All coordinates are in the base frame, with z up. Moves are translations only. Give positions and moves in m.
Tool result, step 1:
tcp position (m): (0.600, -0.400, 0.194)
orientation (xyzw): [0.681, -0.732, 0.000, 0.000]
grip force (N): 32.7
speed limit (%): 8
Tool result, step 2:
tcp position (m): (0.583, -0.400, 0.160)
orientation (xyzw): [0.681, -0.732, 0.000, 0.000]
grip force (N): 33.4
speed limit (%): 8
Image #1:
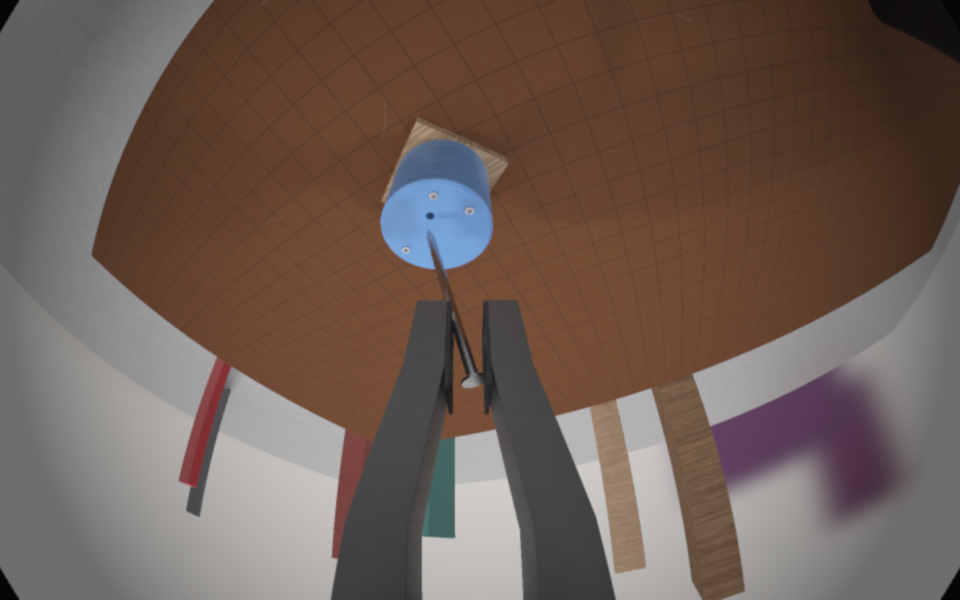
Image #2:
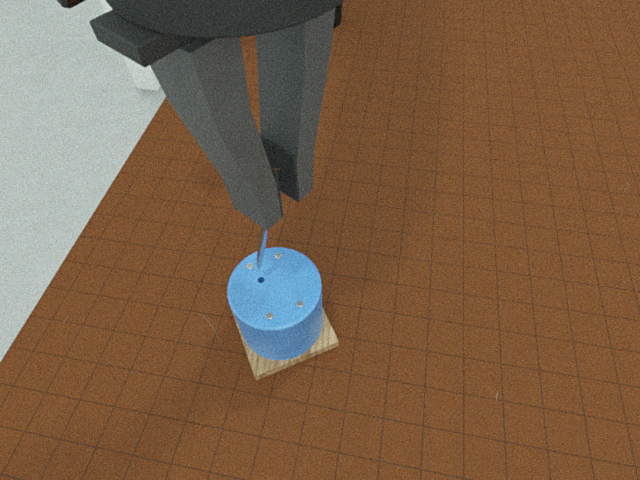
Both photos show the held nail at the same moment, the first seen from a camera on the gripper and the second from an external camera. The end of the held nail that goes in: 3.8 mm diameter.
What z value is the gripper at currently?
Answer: 0.160 m
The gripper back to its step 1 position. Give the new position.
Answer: (0.600, -0.400, 0.194)
